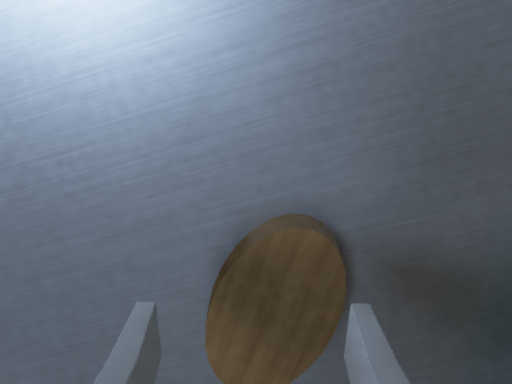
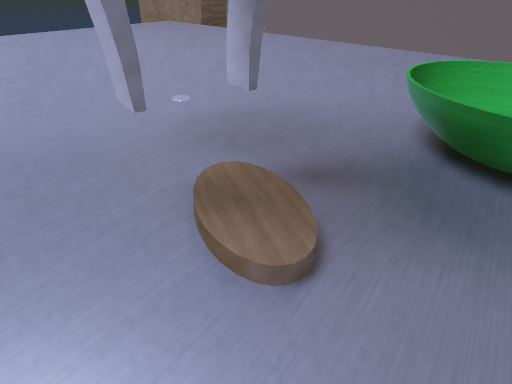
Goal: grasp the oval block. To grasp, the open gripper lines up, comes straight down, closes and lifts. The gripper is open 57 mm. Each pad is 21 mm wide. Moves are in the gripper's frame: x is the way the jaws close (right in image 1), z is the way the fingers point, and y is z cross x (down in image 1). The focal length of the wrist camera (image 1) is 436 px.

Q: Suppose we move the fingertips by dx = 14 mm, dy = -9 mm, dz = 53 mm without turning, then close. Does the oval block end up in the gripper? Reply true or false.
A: false
